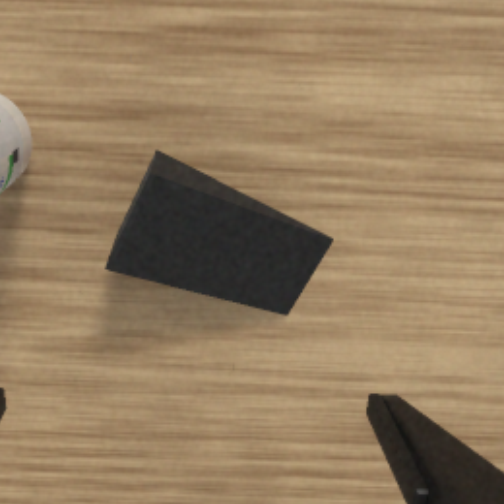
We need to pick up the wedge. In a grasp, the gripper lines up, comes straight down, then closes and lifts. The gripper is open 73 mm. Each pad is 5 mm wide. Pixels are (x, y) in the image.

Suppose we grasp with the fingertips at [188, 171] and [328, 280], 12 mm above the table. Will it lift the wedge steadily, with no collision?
No
